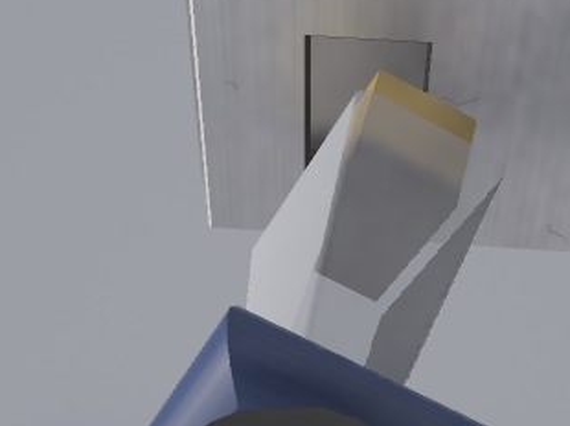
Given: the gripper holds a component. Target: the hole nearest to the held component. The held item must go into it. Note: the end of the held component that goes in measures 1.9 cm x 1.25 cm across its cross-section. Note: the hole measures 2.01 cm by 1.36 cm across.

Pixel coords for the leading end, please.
[390, 144]

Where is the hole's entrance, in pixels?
[364, 111]

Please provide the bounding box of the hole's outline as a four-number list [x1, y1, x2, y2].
[308, 39, 427, 176]

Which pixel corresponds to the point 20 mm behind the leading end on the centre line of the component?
[355, 266]

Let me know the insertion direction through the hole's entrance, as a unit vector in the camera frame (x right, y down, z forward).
[0.10, -0.80, 0.59]

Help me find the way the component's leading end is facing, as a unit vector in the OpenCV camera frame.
[0.23, -0.79, 0.57]

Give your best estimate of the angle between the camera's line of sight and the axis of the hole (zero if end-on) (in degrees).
40

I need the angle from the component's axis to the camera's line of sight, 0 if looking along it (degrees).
42

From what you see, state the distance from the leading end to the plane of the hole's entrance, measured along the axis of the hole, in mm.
6

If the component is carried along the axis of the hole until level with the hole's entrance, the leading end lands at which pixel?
[393, 110]

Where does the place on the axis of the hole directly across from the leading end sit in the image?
[361, 144]

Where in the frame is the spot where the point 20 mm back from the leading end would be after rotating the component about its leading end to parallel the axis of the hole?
[380, 269]

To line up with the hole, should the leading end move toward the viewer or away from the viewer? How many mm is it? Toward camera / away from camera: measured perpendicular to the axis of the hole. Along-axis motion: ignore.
0 mm

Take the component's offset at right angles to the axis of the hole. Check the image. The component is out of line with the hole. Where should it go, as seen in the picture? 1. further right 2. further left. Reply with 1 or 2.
2

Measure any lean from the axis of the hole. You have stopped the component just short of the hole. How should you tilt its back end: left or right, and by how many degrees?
Right, 8°

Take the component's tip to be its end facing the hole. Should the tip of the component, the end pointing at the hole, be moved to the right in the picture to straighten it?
No

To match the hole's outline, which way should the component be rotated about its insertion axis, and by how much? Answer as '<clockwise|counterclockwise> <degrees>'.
counterclockwise 25
